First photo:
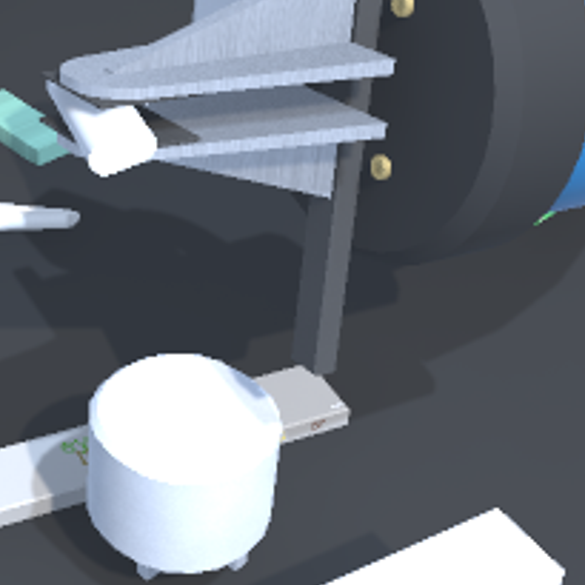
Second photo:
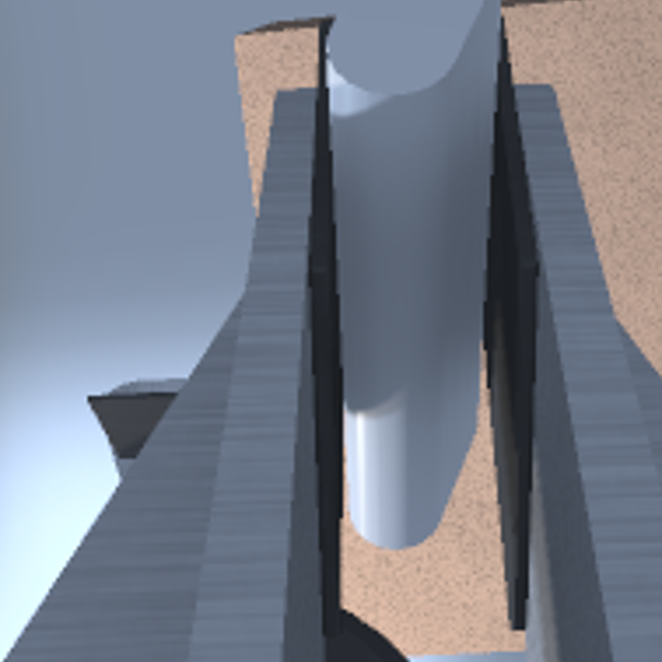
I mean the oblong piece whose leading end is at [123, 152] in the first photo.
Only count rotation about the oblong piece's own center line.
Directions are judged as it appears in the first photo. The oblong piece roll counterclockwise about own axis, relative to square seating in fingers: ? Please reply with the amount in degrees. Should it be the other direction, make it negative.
22

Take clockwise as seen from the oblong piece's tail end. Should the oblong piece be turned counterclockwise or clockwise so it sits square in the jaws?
Counterclockwise

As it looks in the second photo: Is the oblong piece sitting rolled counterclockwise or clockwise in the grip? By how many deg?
Clockwise, 22°

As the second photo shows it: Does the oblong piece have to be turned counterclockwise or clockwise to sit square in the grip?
Counterclockwise
